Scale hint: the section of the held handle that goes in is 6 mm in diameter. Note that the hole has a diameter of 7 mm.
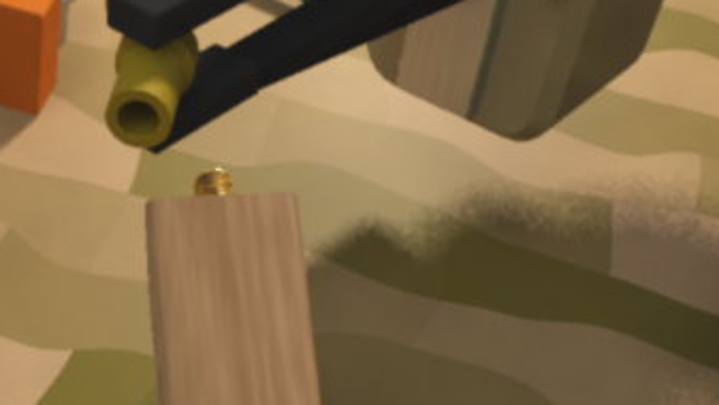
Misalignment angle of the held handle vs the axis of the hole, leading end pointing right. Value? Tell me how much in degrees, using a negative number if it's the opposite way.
-12.9
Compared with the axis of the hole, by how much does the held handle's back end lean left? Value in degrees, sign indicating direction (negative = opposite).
-12.9
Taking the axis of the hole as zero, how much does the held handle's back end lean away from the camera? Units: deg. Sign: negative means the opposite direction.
+4.7
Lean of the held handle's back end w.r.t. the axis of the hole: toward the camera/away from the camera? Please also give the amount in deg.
Away, 4.7 degrees
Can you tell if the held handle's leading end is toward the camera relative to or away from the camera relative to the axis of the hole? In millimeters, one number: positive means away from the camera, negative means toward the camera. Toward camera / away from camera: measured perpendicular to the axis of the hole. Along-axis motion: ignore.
-3.2
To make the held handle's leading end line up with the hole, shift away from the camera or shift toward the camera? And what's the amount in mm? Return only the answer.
Away, 3.2 mm
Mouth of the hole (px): [138, 119]
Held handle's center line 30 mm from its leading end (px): [228, 339]
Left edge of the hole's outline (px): [117, 114]
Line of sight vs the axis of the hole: 35.7 degrees
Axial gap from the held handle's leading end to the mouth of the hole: 15.0 mm
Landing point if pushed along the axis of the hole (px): [224, 125]
